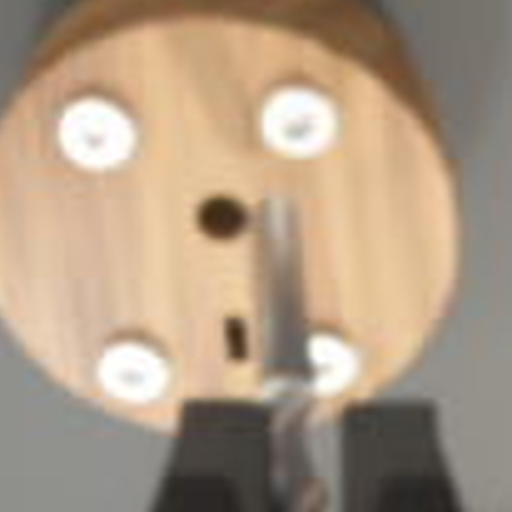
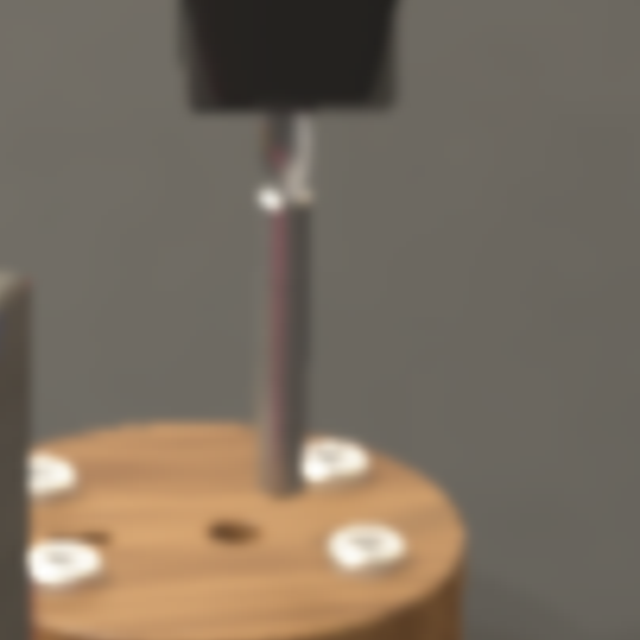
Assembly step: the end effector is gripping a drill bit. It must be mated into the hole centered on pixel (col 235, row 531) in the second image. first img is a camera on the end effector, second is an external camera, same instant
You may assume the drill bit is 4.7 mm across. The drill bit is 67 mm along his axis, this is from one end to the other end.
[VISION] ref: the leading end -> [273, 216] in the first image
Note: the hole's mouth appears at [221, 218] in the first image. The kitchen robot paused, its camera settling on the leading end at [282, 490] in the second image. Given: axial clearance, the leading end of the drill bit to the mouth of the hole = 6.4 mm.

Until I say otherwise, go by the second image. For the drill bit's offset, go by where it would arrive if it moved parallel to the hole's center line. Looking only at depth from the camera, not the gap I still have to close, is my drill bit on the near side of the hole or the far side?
It's on the near side.
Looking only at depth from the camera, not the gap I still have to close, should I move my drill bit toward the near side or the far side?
Toward the far side.
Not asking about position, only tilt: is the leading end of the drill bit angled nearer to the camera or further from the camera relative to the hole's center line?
Further
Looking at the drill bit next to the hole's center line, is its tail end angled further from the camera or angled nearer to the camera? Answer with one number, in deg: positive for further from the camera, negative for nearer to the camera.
-4
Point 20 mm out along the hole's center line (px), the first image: [208, 327]
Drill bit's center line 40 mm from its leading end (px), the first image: [295, 488]
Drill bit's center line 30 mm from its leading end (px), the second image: [284, 192]
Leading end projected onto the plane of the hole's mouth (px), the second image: [281, 554]
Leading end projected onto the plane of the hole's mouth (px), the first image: [275, 185]
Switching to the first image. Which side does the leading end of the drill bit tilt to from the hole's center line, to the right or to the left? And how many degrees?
Left, 4°
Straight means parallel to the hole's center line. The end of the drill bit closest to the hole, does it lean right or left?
It leans left.
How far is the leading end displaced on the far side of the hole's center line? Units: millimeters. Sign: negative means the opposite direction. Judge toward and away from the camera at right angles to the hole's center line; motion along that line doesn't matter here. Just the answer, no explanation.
-4
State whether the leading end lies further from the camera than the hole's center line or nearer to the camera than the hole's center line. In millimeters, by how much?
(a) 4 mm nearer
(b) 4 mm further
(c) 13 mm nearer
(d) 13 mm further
a
